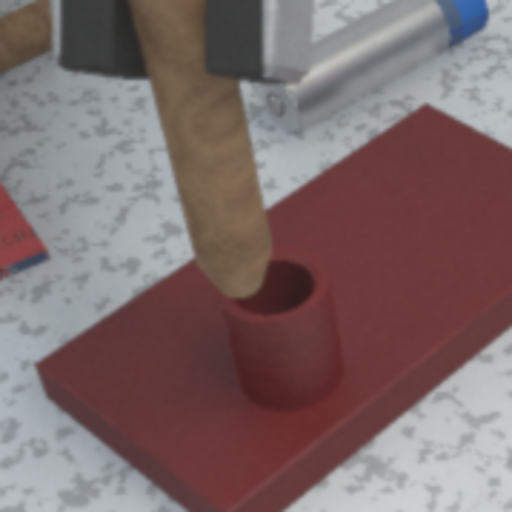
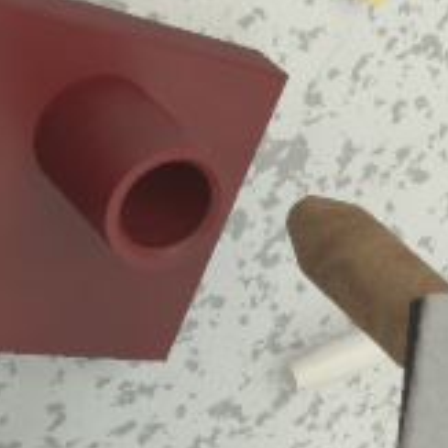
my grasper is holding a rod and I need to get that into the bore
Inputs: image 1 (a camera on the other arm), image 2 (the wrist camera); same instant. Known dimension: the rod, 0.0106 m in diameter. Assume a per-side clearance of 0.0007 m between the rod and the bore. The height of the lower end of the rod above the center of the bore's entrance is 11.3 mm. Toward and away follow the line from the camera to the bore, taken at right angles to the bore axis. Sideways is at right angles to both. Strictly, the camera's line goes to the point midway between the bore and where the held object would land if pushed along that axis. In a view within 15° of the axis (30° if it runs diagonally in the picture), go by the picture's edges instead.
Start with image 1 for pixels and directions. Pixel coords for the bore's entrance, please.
[273, 283]
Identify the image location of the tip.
[240, 283]
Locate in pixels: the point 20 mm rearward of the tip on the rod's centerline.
[215, 171]
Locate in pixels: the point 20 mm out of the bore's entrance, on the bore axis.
[251, 179]
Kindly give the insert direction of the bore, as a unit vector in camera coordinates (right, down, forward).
[0.03, 0.72, 0.70]
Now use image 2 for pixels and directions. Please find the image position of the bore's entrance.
[170, 209]
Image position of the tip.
[306, 216]
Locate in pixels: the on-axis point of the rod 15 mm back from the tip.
[377, 280]
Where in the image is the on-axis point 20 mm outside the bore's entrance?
[256, 297]
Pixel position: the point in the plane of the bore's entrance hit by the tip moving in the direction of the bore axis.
[257, 170]
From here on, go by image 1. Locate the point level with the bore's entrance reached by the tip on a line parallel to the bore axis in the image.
[254, 340]
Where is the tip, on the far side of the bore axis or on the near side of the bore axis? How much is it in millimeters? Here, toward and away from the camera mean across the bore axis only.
11.3 mm to the near side
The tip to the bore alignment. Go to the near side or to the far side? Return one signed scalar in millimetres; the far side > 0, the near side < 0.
+11.3
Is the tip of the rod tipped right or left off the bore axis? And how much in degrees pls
0°
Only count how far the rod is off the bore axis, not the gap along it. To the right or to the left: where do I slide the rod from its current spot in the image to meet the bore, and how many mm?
To the right, 4.5 mm
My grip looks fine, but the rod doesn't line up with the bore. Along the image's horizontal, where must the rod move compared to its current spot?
To the right of it.
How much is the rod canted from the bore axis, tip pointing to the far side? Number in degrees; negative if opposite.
0
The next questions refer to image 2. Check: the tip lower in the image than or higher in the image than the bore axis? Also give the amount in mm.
10.8 mm higher
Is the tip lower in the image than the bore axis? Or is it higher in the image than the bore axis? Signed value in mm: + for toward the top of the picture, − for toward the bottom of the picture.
+10.8
